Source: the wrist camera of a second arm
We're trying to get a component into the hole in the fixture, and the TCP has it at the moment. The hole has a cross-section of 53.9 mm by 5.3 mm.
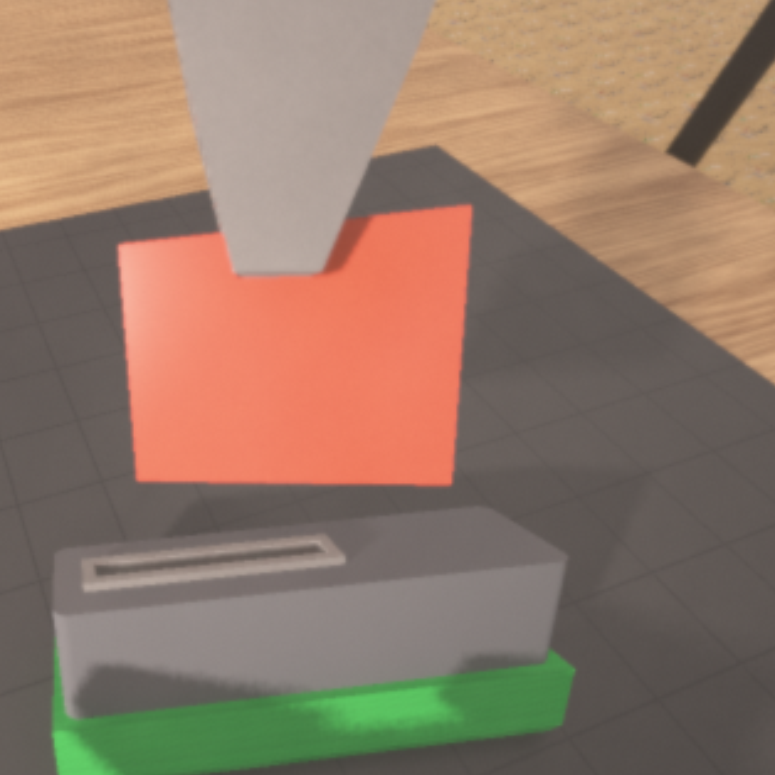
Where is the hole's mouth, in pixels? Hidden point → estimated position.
(210, 557)
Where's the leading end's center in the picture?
(283, 479)
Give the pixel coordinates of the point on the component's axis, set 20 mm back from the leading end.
(282, 367)
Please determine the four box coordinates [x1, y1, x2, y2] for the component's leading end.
[137, 473, 451, 485]
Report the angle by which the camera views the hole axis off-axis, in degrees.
61
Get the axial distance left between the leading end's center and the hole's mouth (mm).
28.7
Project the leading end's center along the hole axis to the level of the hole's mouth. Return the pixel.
(279, 614)
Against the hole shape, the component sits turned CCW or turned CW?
CW
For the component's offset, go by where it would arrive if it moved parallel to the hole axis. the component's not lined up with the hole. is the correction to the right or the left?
to the left
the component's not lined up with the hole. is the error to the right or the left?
to the right
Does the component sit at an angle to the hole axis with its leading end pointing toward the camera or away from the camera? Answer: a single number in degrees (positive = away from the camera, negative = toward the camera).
-4
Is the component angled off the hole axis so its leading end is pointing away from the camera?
no
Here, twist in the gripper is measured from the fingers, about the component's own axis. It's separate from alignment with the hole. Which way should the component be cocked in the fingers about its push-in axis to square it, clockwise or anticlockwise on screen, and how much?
anticlockwise, 9°
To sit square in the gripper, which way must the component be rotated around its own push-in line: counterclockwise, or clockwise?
It must be rotated counterclockwise, by 9 degrees.
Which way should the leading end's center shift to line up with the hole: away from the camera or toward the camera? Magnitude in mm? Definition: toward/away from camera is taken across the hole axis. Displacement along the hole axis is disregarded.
22.0 mm away
